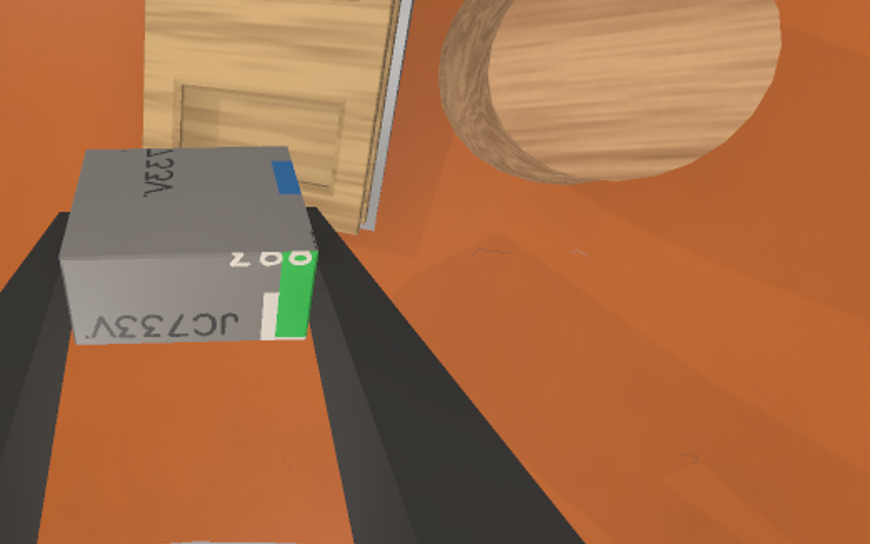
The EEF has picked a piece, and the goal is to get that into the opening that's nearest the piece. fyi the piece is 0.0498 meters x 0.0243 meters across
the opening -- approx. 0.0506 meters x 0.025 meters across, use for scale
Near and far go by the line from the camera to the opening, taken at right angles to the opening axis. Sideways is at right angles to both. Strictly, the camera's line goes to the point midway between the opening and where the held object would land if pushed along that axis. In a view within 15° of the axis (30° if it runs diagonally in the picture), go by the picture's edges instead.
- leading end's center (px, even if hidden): (187, 188)
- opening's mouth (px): (251, 135)
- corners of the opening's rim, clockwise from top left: (179, 84), (339, 103), (327, 189), (176, 162)
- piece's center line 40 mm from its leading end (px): (190, 292)
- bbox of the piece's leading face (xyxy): [88, 146, 284, 226]
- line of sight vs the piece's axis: 33 degrees
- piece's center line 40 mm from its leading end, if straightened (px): (99, 236)
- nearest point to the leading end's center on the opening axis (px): (199, 160)
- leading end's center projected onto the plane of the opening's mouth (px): (240, 159)
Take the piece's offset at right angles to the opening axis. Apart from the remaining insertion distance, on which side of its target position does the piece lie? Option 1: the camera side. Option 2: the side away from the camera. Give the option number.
2
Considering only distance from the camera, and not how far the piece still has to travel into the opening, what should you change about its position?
Move it closer to the camera
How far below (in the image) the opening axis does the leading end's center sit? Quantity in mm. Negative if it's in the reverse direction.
5.0
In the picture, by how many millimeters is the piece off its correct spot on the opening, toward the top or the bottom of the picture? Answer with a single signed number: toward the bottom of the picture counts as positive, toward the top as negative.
+5.0 mm
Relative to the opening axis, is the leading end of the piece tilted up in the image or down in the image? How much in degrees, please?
up, 28 degrees
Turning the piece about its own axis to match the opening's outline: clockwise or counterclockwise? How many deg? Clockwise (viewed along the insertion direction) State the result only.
0 degrees
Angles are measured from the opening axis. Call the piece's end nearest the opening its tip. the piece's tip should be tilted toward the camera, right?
yes
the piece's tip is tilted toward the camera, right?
no
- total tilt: 32 degrees
